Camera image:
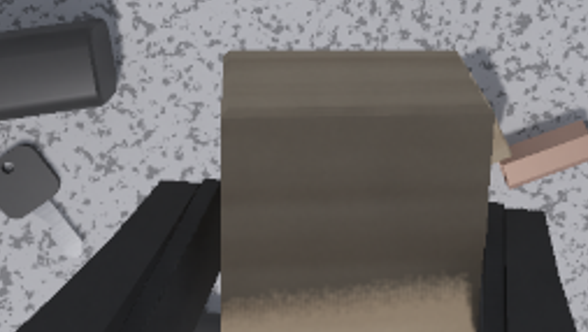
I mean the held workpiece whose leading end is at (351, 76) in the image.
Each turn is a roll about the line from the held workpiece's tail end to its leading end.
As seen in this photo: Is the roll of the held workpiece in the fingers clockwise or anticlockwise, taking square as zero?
Anticlockwise
